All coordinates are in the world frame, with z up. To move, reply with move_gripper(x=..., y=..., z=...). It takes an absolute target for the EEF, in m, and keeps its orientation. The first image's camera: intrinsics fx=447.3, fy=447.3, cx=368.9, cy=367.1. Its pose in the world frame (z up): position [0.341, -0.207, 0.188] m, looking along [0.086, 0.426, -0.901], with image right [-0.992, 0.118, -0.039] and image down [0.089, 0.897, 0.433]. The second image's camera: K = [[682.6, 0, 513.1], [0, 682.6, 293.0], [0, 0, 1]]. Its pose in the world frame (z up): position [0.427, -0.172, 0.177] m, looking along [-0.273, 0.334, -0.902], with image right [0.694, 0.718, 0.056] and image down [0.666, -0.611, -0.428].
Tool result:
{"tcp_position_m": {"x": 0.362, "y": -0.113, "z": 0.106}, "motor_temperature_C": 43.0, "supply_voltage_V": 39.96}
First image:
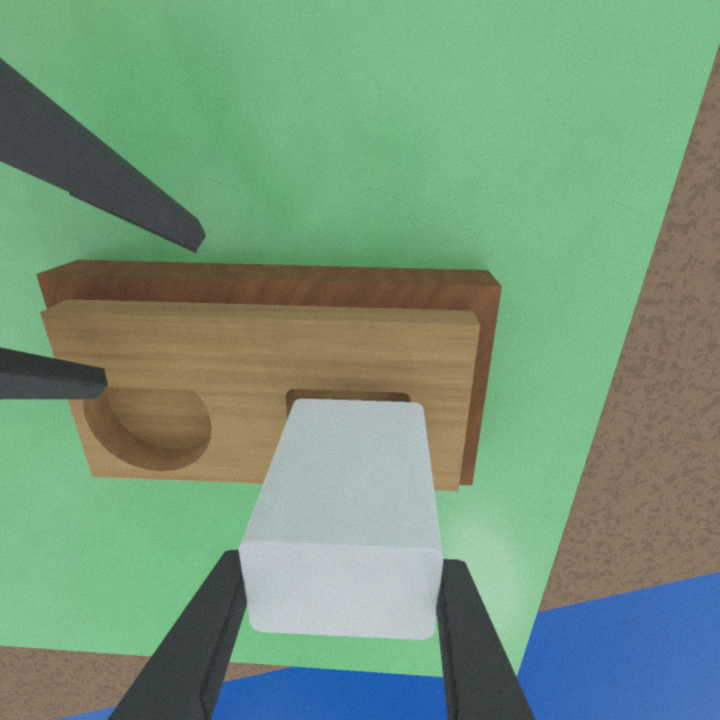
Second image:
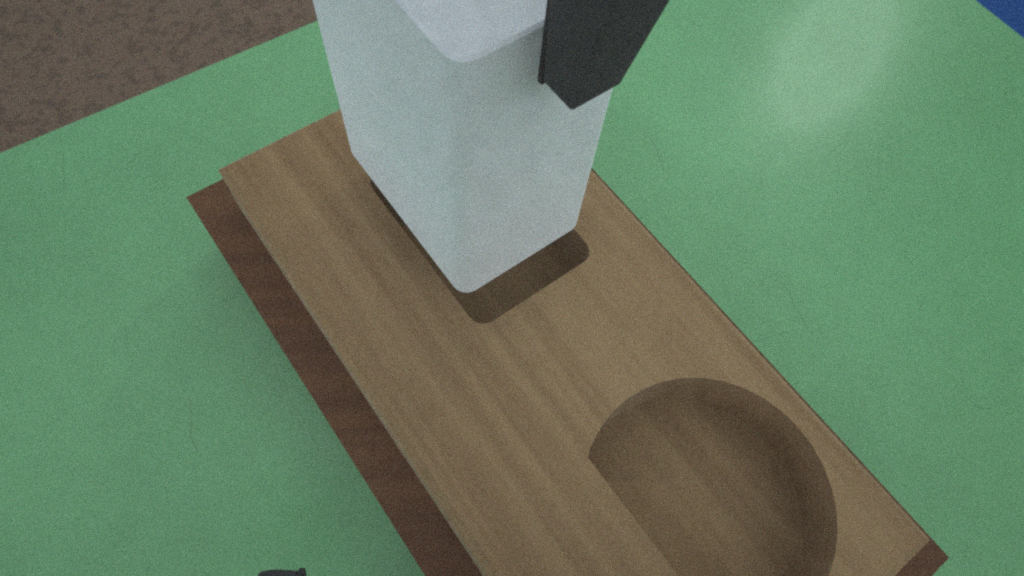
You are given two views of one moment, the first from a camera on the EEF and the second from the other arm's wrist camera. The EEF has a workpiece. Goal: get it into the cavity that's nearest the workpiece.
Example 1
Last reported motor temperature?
43.0 C
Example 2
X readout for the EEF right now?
0.362 m
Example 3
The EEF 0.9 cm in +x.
move_gripper(x=0.371, y=-0.113, z=0.106)
